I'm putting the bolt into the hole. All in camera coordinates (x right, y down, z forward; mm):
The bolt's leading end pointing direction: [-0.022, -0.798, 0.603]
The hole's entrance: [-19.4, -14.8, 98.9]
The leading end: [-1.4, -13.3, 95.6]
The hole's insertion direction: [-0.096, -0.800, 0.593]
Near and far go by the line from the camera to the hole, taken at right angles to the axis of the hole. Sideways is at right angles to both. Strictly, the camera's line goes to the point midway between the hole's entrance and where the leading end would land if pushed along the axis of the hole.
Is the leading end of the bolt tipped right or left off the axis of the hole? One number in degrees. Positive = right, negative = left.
+4
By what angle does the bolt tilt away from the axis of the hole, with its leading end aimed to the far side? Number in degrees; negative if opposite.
0
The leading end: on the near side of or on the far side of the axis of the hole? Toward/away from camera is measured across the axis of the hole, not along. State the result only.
near side
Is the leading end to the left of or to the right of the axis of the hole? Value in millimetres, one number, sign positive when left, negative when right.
-17.5
